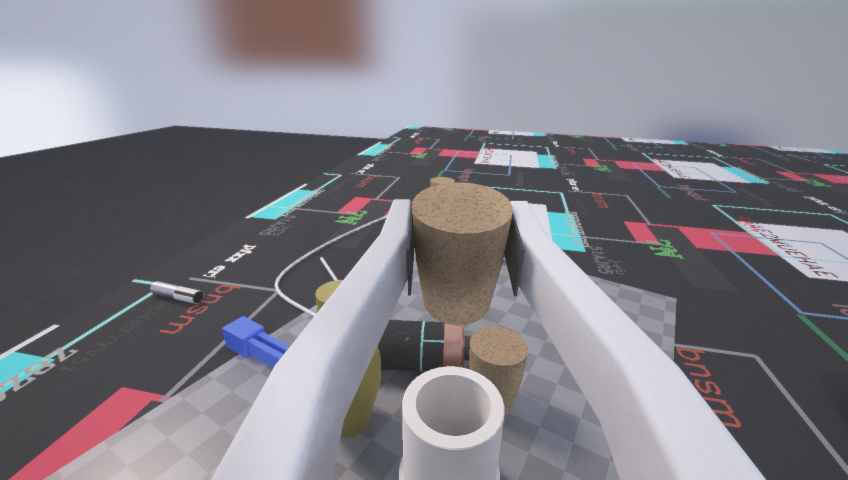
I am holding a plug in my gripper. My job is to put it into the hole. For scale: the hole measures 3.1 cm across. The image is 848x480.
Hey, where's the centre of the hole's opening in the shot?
(453, 402)
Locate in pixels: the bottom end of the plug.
(456, 300)
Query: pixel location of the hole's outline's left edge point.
(416, 399)
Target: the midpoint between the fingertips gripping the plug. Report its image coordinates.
(459, 222)
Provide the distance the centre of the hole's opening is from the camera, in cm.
17.4 cm
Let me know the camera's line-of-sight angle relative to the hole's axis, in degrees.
42 deg
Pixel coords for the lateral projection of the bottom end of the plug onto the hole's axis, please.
(458, 309)
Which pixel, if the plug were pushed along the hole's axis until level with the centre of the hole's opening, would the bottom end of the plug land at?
(451, 390)
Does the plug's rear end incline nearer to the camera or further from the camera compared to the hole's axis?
Nearer
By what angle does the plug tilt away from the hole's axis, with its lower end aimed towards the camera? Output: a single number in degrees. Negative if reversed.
-10
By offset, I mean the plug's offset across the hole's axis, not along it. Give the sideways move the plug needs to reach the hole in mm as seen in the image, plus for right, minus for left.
+0.9 mm
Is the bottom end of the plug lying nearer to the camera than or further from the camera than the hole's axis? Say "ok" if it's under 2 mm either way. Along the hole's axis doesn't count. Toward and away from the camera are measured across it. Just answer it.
Further
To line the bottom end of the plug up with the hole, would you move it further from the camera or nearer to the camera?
Nearer
